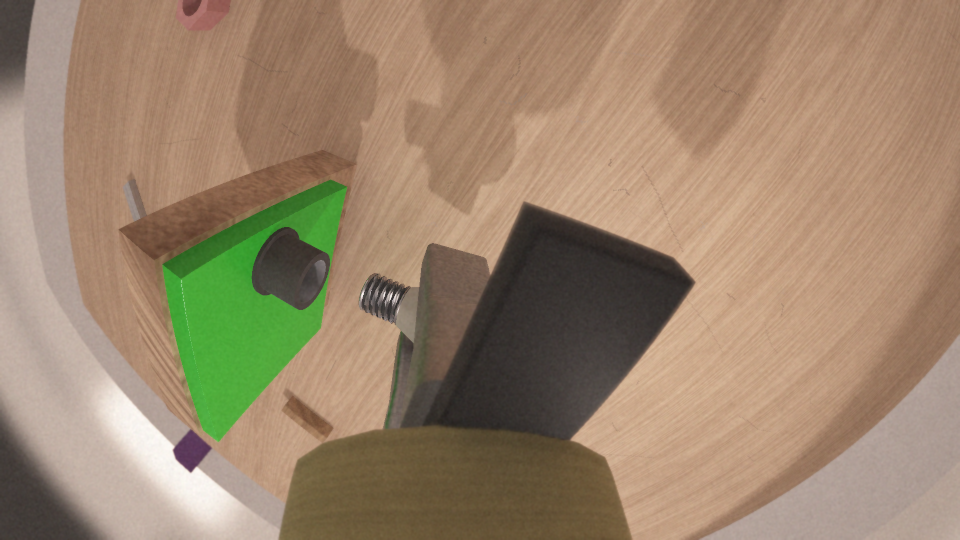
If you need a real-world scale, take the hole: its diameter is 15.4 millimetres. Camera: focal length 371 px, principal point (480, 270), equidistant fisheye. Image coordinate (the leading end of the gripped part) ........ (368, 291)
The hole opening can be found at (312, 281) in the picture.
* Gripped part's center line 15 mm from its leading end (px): (408, 308)
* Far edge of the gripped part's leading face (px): (373, 294)
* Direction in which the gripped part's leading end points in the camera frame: [-0.93, -0.35, 0.09]
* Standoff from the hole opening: 16.7 mm
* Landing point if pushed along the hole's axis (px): (327, 270)
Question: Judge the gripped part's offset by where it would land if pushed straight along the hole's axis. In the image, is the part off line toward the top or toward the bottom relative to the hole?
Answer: Toward the top
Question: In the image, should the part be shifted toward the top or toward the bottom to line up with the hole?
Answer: Toward the bottom
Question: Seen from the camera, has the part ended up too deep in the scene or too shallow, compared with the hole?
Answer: Too deep
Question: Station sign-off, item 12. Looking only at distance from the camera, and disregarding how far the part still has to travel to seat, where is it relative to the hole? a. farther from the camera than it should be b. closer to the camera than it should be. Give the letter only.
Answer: a
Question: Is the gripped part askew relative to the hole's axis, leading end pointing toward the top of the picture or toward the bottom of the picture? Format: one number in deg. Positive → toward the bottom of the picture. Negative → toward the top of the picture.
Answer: 3
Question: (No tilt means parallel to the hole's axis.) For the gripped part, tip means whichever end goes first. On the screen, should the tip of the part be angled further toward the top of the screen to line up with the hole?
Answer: Yes
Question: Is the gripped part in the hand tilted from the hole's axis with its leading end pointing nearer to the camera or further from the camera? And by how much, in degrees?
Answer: Further, 5°
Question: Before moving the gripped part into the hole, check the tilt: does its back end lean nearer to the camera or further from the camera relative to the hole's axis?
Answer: Nearer
